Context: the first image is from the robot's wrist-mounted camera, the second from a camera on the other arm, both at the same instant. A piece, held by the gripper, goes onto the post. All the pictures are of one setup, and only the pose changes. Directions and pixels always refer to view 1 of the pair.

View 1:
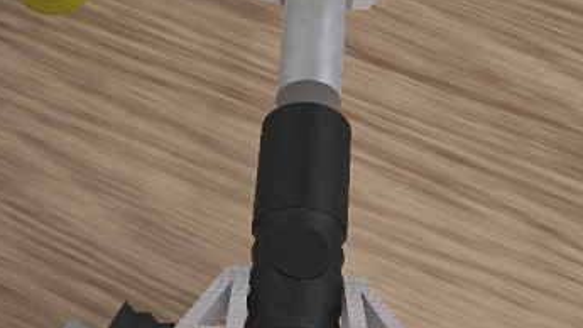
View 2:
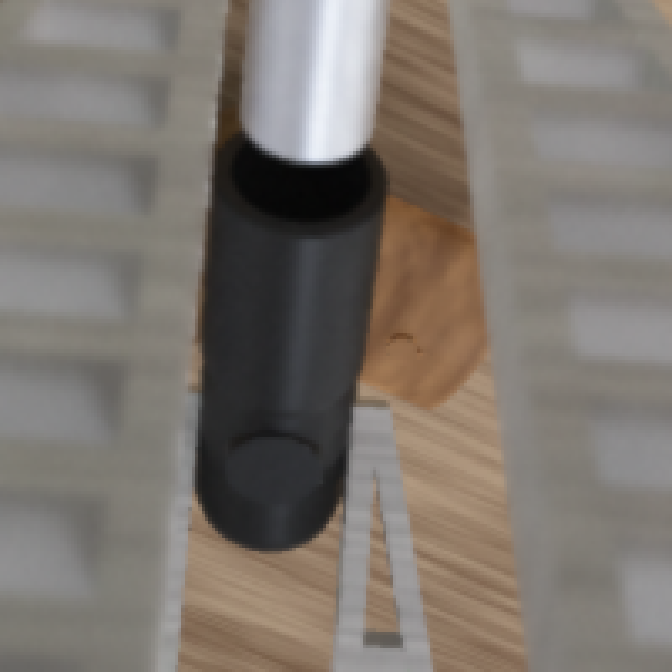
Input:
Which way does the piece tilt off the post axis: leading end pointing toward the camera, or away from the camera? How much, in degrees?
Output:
0 deg
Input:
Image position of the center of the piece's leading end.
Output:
(306, 130)
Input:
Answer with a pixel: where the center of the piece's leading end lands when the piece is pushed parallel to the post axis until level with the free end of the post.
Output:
(308, 102)

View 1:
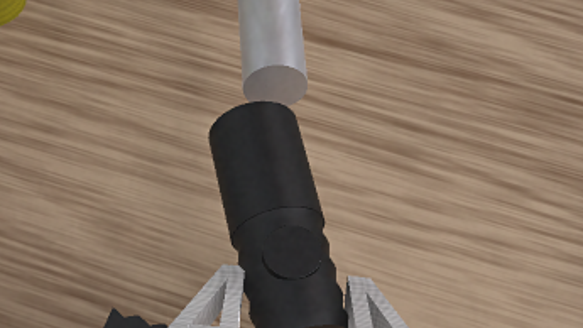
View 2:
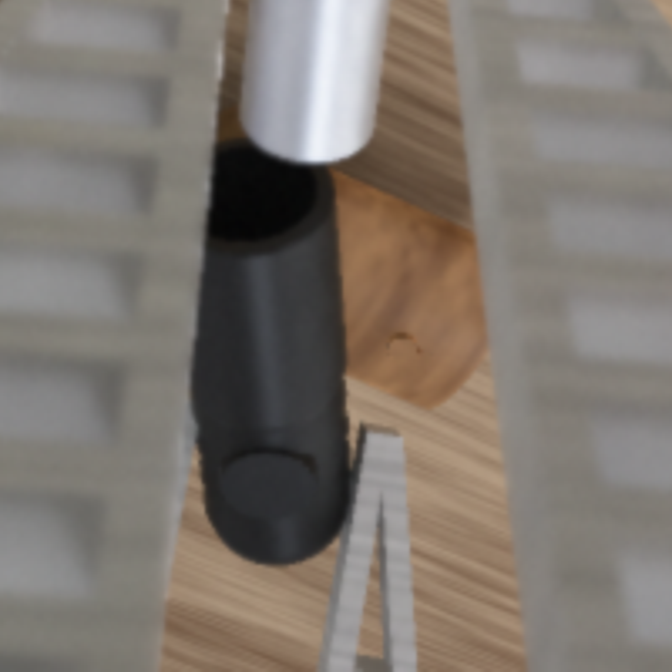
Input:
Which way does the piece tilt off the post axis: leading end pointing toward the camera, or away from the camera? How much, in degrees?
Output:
1 deg toward
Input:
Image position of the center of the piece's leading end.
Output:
(252, 129)
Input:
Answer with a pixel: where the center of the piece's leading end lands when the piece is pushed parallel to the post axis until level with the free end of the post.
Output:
(249, 88)
